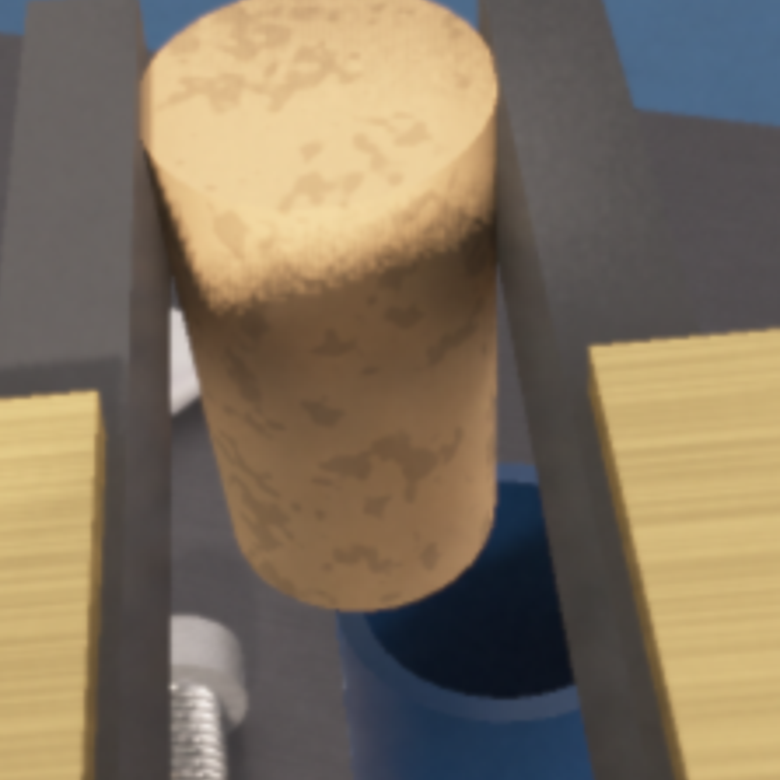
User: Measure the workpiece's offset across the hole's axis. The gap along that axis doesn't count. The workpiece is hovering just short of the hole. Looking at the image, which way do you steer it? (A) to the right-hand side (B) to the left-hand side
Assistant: A
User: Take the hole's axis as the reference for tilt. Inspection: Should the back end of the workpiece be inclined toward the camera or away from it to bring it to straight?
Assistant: The back end should be inclined 2° away from the camera.
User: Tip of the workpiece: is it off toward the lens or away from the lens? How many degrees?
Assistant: Away from the lens, 2°
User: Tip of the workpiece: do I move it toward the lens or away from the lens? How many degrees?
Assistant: Toward the lens, 2°
